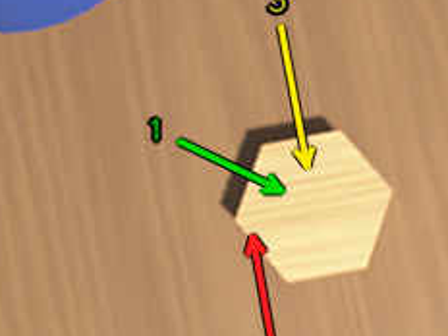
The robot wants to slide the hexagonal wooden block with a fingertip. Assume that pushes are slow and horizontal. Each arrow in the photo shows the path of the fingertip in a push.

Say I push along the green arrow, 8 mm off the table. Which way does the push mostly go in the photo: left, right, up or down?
right

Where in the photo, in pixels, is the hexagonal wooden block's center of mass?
(314, 207)

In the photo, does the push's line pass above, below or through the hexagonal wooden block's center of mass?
Through it

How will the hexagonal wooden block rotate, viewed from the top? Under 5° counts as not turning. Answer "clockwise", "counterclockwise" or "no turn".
no turn
